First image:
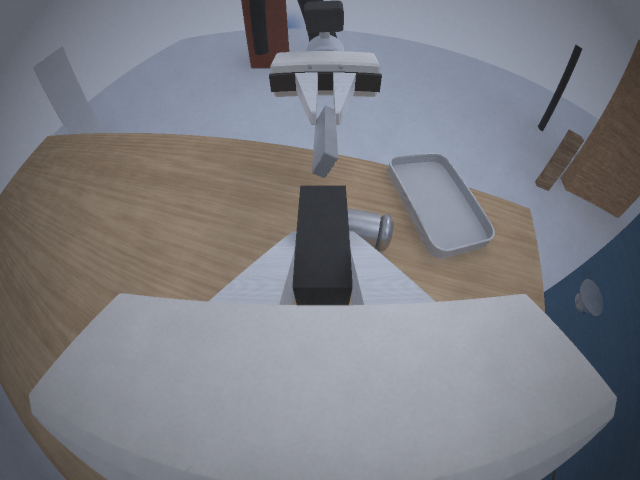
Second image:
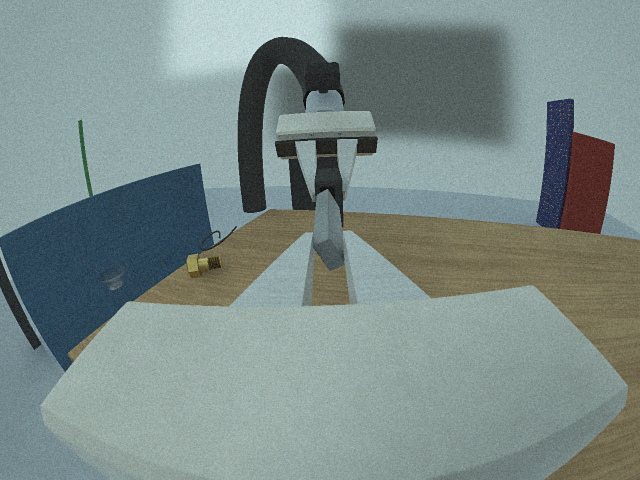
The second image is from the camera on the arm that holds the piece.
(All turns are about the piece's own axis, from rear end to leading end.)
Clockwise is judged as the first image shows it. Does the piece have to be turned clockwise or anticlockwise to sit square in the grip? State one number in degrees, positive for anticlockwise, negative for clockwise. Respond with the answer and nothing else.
28
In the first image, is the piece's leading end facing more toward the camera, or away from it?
Toward
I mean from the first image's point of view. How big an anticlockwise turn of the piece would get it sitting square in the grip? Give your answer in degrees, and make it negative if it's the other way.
28
